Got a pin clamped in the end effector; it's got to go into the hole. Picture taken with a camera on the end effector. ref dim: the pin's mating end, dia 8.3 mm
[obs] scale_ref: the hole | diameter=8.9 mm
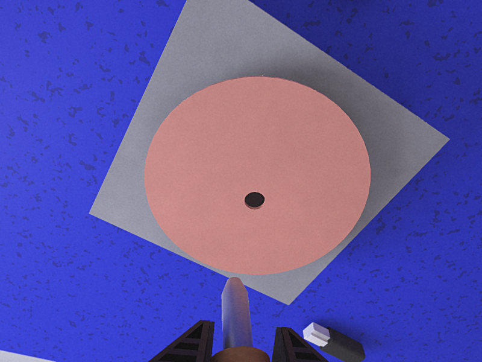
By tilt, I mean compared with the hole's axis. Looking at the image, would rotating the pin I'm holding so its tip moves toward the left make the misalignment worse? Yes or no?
Yes

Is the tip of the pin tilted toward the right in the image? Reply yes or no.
no
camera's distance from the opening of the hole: 14.3 cm

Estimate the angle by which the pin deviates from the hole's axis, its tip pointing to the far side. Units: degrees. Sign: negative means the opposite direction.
-9
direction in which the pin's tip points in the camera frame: [-0.08, -0.61, 0.79]
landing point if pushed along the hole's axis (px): (238, 208)
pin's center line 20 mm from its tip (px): (237, 343)

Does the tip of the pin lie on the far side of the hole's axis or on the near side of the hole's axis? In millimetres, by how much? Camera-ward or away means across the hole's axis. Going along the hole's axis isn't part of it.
far side, 4.3 mm

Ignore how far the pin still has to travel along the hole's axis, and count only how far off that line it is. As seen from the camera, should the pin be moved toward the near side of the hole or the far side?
near
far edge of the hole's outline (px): (254, 209)
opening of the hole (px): (254, 200)
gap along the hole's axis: 42.0 mm
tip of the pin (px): (233, 281)
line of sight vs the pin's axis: 55 deg
